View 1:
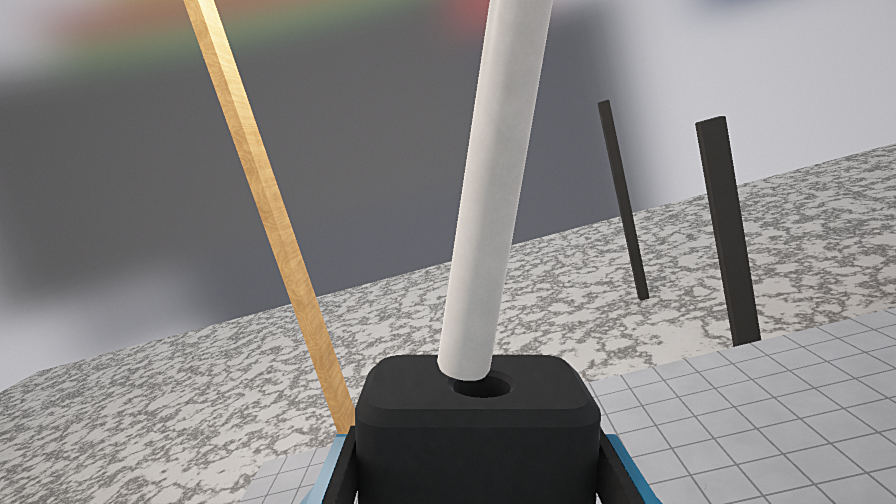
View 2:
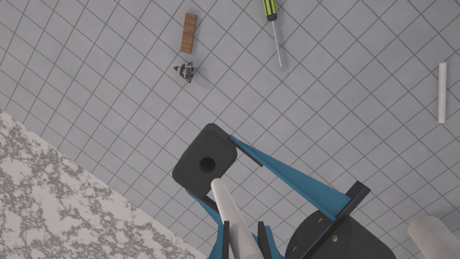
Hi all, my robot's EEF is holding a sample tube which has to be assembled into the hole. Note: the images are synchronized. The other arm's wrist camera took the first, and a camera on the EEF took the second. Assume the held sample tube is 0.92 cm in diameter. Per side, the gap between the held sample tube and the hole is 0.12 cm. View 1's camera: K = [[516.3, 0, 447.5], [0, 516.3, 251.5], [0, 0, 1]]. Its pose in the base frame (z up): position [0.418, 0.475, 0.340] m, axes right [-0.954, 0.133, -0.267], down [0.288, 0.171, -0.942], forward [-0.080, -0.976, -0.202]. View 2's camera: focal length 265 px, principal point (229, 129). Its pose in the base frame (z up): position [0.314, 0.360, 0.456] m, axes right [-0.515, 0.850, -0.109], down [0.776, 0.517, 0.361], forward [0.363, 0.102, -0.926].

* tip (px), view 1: (462, 369)
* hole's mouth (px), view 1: (481, 382)
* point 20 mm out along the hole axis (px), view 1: (482, 285)
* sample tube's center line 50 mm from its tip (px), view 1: (510, 69)
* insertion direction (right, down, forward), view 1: [0.00, 0.98, 0.18]
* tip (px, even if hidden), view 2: (217, 184)
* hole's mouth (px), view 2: (207, 165)
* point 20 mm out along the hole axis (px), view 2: (206, 174)
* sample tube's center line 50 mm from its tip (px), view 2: (228, 211)
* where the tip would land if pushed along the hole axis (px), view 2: (217, 180)
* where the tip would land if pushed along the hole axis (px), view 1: (462, 412)

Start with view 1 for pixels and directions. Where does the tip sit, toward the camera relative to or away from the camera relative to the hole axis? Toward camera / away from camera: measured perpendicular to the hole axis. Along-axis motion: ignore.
toward

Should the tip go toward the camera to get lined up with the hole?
no

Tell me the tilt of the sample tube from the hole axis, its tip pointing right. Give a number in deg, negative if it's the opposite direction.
-8.1

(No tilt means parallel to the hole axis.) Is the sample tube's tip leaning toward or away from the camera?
It's leaning away from the camera.

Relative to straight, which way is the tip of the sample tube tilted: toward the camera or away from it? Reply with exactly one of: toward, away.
away
